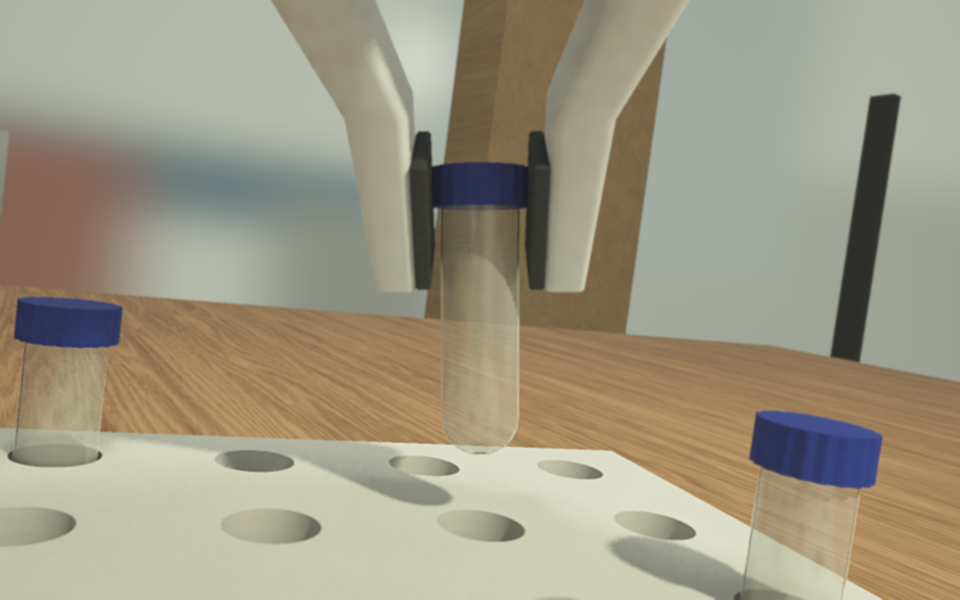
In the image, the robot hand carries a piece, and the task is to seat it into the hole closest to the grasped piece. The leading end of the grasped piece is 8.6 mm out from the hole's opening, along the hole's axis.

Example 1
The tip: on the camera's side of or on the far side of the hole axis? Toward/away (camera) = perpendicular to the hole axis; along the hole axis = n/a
Far side
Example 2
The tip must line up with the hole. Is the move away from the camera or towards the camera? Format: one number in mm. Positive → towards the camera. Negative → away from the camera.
+2.3
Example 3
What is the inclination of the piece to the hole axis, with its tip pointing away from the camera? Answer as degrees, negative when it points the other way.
+0.6
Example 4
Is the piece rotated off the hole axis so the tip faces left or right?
Right
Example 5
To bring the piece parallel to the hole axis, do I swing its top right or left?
Right
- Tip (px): (480, 453)
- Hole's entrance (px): (481, 525)
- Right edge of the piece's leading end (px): (487, 453)
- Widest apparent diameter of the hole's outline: 89 px
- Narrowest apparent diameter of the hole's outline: 30 px
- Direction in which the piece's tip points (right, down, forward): [0.00, 1.00, 0.06]
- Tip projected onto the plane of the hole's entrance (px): (471, 517)
